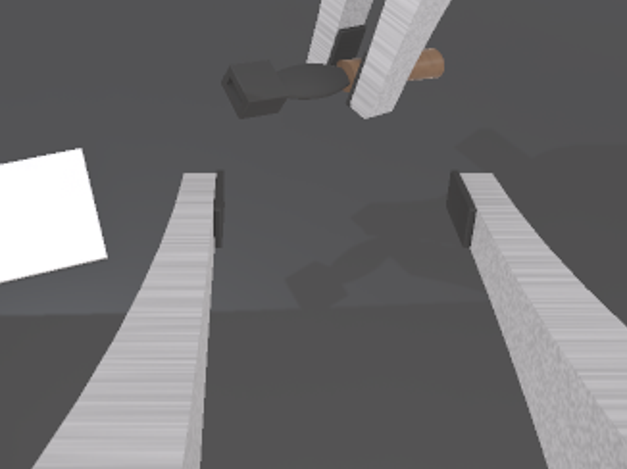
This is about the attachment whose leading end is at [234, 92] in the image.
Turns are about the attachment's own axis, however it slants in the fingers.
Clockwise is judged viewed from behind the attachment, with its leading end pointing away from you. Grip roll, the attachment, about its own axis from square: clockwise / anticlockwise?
Anticlockwise
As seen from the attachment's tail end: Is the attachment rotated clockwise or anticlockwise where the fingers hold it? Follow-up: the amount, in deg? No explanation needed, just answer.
Anticlockwise, 17°
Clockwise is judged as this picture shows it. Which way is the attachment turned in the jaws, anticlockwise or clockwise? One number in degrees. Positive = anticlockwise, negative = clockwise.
-17
